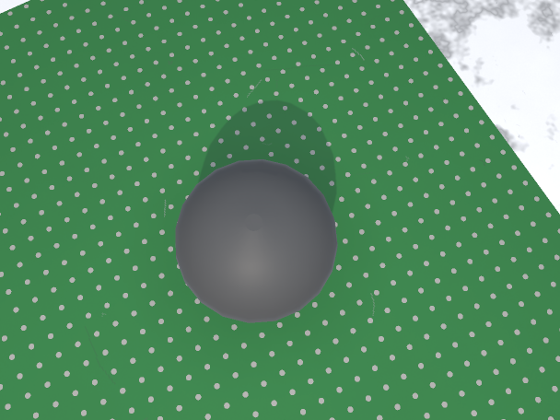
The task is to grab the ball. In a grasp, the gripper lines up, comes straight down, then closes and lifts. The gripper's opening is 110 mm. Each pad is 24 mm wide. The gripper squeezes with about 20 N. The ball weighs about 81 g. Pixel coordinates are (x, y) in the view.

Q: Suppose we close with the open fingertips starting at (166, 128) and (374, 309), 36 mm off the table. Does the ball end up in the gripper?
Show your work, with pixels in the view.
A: Way in: clear.
The fingers overlap it by 28 mm from their tips.
Width at the pads: 62 mm
Once gripped, the pads press on it about 10° from head-on.
Weight: about 81 g
Center of mass: (256, 240), 10 mm horizontally from the middle of where it's gripped
The pads can hold that.
Answer: Yes.
